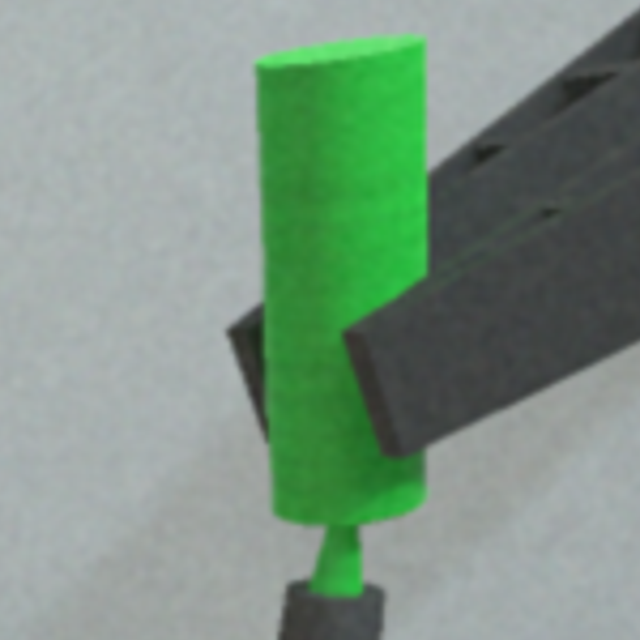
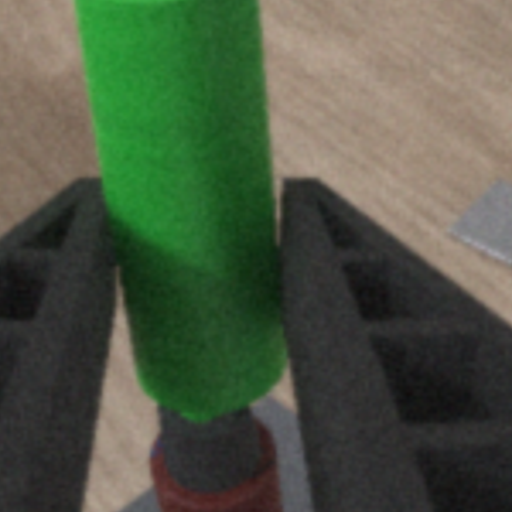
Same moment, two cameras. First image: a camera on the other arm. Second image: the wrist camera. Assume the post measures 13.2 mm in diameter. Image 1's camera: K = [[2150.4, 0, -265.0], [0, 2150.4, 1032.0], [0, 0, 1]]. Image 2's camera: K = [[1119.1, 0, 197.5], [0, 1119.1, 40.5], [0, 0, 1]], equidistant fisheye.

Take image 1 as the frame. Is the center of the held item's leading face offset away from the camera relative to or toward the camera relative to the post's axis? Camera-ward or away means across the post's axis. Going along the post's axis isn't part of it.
away
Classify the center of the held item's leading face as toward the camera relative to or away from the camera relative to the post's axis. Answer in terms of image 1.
away
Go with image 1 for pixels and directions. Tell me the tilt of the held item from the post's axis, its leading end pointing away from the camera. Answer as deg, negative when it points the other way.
5
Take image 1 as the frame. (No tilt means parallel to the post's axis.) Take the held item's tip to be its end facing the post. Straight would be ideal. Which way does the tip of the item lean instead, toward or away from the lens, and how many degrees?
Away from the lens, 5°
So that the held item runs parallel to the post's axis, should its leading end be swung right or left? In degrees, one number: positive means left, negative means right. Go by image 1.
8
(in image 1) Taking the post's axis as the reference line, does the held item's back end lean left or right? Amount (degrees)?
8° left
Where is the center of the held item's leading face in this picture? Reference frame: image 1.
(348, 505)
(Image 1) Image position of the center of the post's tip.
(344, 523)
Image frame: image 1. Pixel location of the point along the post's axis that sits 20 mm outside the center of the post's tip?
(365, 351)
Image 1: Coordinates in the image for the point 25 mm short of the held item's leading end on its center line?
(344, 294)
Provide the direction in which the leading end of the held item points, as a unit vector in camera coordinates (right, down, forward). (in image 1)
[0.15, 0.87, 0.47]
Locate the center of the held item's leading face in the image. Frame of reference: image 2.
(211, 364)
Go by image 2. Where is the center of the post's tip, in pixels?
(195, 361)
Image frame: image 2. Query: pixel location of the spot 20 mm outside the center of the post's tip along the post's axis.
(176, 248)
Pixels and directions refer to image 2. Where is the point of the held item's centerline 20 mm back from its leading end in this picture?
(194, 229)
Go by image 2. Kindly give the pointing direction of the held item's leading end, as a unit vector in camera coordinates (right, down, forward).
[0.10, 0.91, 0.41]
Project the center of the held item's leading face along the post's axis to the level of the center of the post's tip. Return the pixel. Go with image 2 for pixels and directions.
(212, 372)
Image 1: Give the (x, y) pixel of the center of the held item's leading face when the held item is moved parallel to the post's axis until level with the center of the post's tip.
(347, 518)
